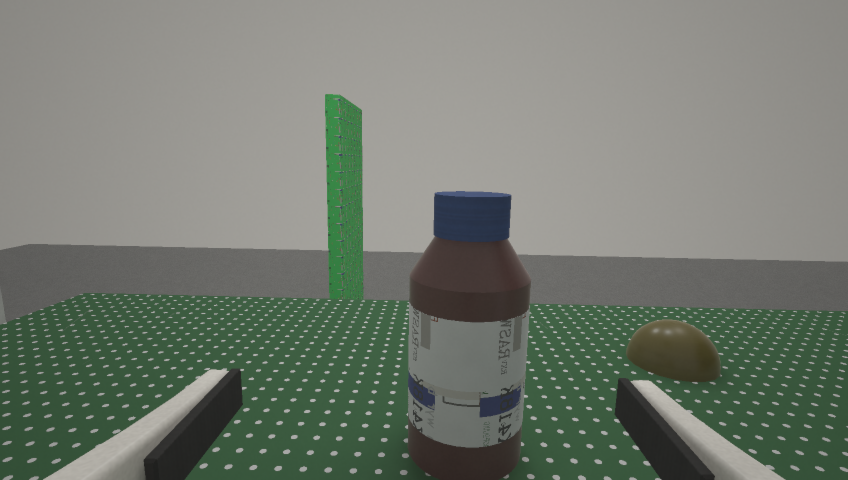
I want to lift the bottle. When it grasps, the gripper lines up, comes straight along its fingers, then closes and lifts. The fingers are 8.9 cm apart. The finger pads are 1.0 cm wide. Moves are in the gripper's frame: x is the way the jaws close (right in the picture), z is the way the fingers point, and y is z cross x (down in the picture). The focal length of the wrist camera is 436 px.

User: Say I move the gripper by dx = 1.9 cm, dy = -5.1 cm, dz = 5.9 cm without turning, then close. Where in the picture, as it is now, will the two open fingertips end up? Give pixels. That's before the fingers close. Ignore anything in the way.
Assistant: [358, 168] and [613, 172]

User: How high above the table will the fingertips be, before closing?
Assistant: 11.0 cm

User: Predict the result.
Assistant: The fingers miss it, and close on air.

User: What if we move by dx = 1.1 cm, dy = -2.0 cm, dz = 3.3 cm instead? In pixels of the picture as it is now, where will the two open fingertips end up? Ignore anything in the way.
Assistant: [321, 272] and [613, 278]

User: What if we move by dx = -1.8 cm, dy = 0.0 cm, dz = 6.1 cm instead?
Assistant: [265, 302] and [500, 308]

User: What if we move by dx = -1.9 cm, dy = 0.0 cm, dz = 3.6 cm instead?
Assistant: [233, 328] and [510, 334]

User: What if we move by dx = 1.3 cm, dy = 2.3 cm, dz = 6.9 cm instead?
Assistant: [351, 353] and [571, 358]

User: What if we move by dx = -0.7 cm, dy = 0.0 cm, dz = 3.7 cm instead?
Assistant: [268, 327] and [544, 333]

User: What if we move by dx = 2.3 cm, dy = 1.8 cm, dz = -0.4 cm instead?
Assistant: [335, 466] and [715, 477]

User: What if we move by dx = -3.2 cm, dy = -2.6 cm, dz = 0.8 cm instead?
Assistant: [121, 270] and [480, 277]

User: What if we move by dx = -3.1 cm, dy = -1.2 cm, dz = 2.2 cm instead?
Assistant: [164, 306] and [476, 313]
